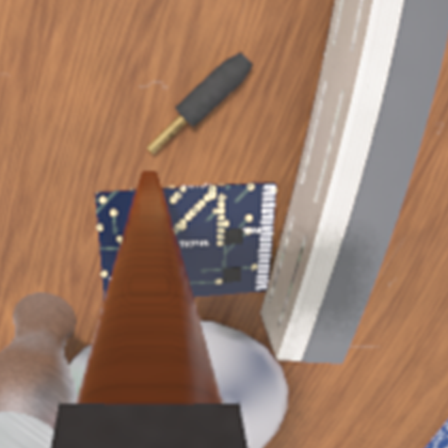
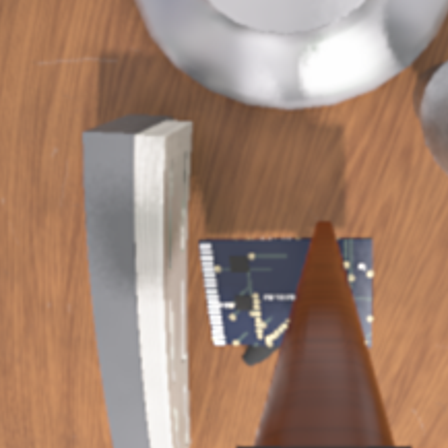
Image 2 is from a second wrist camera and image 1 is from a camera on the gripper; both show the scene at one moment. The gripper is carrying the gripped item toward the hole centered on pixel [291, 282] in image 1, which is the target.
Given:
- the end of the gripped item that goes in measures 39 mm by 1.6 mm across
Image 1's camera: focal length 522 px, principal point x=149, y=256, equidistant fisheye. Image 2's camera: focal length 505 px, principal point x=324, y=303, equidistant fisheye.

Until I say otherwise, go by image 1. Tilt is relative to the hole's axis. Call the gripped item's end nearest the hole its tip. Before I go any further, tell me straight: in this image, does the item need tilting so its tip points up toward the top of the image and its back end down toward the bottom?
No

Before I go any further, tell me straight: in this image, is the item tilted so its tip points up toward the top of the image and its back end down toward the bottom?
Yes

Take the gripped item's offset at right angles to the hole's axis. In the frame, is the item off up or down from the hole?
up

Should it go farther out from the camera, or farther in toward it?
Farther out from the camera, 20.2 mm.
